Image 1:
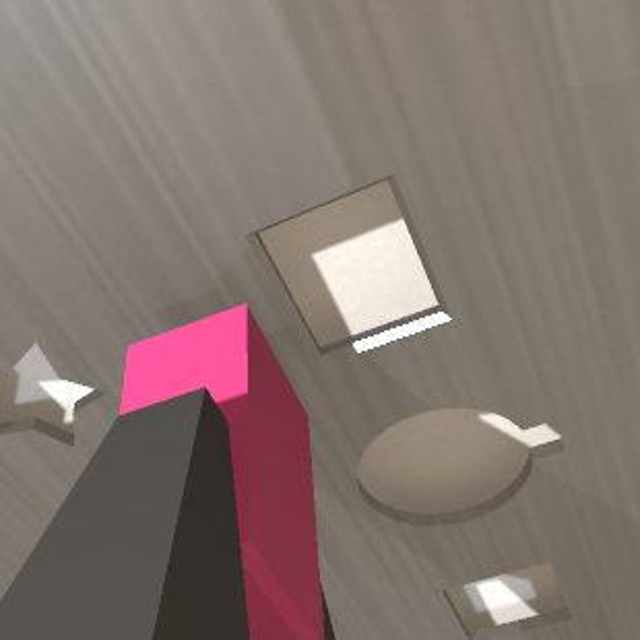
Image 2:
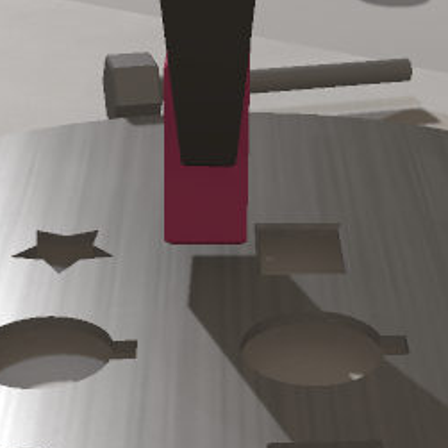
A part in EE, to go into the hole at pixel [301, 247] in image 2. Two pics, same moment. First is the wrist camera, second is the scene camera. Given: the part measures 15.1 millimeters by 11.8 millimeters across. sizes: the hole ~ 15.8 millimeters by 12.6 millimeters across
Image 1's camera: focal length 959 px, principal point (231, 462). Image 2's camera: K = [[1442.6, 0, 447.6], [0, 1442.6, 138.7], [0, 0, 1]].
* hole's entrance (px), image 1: (352, 279)
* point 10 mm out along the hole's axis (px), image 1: (361, 348)
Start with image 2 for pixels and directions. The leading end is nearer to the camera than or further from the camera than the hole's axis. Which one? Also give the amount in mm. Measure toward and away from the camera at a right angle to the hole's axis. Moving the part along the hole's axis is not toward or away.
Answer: nearer, 2.1 mm
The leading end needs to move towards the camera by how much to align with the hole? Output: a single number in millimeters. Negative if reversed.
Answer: -2.1
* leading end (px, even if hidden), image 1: (221, 375)
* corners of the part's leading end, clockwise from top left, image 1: (142, 343), (241, 308), (295, 406), (204, 435)
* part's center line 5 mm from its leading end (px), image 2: (207, 194)
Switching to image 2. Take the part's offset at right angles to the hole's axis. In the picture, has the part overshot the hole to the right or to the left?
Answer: It has overshot to the left.
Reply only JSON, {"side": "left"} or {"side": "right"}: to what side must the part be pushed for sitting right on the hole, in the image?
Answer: {"side": "right"}
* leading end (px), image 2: (207, 224)
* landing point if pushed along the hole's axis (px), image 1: (222, 342)
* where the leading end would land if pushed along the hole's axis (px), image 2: (207, 253)
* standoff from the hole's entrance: 4.9 mm
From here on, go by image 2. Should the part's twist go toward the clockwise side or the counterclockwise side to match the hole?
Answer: counterclockwise
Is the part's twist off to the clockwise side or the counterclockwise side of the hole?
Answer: clockwise
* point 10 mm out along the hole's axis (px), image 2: (303, 189)
